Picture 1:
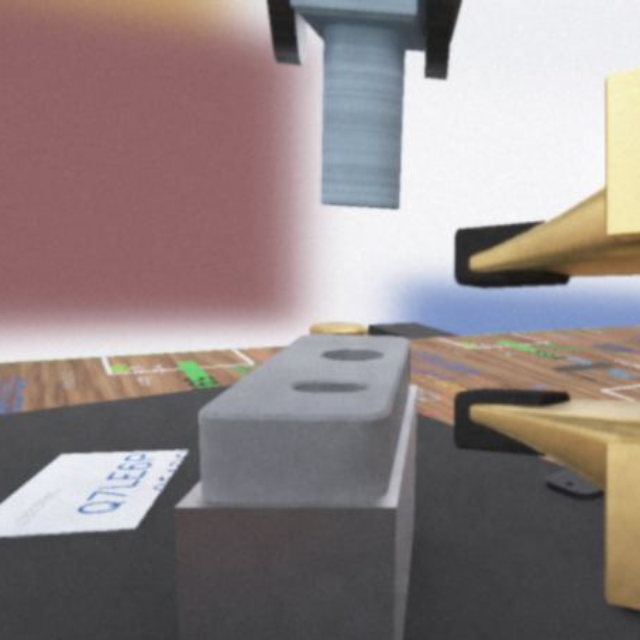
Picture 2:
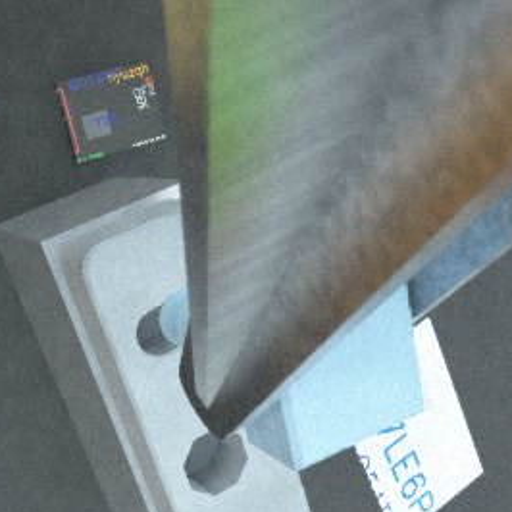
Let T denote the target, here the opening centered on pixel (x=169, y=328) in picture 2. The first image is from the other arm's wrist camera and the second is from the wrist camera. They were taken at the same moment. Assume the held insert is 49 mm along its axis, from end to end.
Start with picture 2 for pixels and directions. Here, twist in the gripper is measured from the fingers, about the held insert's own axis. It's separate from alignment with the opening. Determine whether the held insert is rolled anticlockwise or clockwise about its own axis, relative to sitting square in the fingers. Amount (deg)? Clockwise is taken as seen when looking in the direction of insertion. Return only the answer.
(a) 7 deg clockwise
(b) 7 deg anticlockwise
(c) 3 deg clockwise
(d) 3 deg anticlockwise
a
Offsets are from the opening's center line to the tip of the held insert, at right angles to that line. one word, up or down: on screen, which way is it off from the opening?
up
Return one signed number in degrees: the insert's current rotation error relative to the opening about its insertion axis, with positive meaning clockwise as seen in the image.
4
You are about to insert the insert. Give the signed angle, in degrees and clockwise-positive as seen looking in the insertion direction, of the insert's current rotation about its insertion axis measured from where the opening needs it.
+4°
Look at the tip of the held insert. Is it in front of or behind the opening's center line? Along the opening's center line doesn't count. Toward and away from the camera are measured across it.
in front
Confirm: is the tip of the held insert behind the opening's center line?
no
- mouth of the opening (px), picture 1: [330, 385]
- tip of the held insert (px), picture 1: [360, 207]
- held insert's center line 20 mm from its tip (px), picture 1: [363, 106]
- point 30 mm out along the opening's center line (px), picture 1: [330, 259]
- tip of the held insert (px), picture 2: [197, 312]
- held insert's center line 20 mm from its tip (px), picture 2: [248, 330]
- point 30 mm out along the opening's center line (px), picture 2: [227, 352]
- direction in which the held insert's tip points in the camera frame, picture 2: [-0.41, -0.25, 0.88]
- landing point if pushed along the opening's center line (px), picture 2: [117, 284]
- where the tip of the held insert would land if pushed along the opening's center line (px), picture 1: [358, 403]
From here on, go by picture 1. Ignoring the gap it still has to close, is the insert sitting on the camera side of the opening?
Yes
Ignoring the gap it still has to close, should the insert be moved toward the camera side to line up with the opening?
No
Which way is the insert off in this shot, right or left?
It's off to the right.
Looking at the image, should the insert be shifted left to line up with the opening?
Yes
